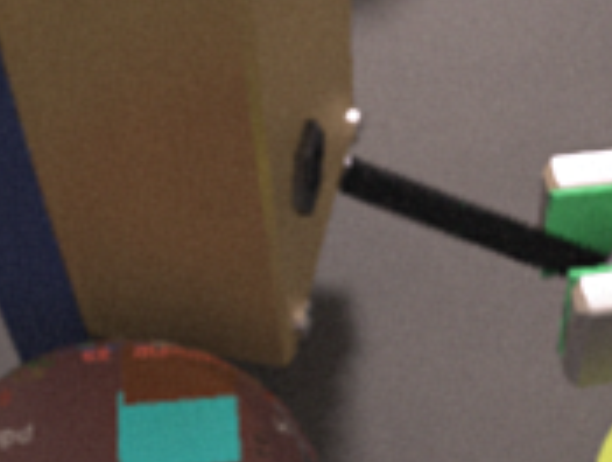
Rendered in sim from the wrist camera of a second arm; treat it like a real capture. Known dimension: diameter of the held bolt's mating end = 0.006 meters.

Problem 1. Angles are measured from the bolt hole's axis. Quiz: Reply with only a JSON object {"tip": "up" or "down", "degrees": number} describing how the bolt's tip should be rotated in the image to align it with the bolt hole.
{"tip": "down", "degrees": 13}
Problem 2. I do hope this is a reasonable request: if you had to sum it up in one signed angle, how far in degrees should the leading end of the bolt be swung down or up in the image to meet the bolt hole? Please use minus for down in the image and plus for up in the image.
-13°
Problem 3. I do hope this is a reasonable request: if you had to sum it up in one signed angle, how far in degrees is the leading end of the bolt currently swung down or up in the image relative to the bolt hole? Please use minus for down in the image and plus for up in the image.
+13°
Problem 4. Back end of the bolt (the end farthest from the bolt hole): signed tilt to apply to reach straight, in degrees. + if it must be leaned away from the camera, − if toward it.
10°
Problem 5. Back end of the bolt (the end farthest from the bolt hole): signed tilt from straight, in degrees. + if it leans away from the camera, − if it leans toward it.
-10°
